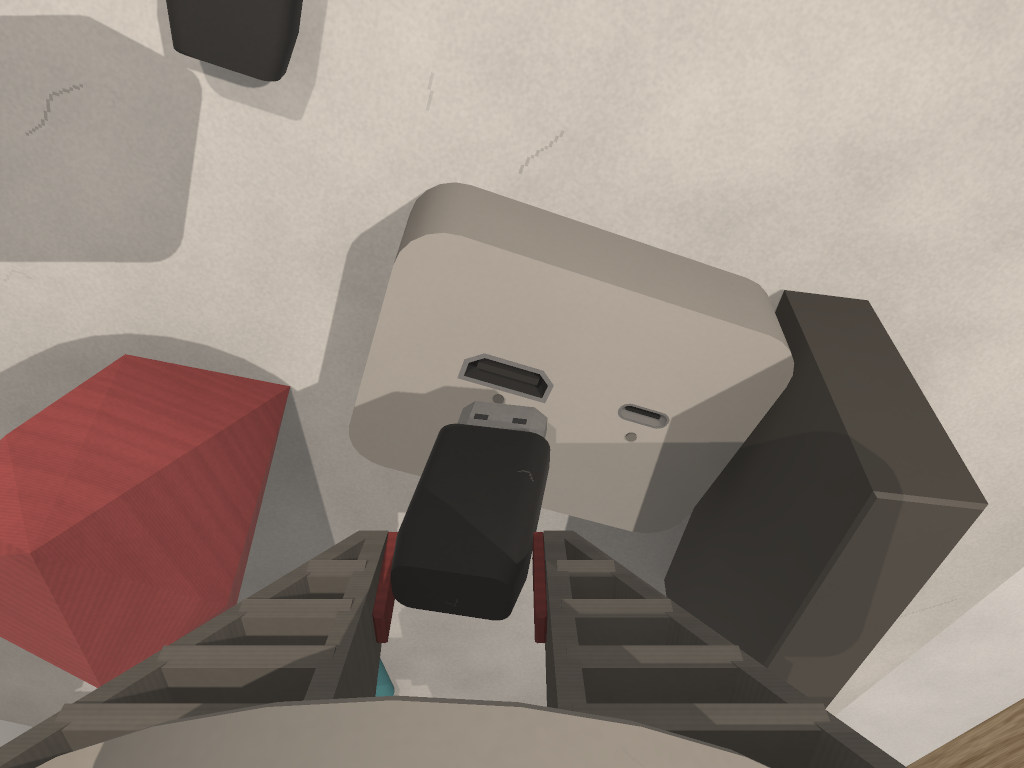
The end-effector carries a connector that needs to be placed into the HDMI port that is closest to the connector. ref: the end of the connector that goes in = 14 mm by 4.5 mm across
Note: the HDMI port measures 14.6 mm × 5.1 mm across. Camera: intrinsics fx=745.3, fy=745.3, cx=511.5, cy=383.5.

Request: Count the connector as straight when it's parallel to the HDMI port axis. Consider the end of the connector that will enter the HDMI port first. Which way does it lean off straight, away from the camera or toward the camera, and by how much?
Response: Away from the camera, 4°
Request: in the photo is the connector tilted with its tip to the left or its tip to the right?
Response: right
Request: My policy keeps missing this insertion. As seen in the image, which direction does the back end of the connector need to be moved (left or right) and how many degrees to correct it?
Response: Right, 8 degrees
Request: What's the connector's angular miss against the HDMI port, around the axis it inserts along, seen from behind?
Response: 19 degrees counterclockwise
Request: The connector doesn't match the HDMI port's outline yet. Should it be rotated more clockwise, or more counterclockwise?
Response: It should be rotated more clockwise.
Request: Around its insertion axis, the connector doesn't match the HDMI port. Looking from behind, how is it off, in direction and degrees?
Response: Counter-clockwise by 19°
